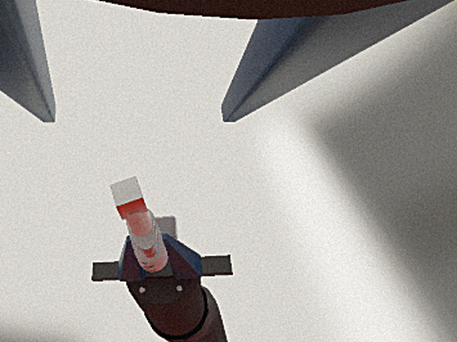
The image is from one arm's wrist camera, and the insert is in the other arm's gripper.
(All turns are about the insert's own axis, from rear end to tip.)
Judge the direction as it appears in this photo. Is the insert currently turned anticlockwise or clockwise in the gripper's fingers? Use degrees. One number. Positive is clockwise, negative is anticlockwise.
-16
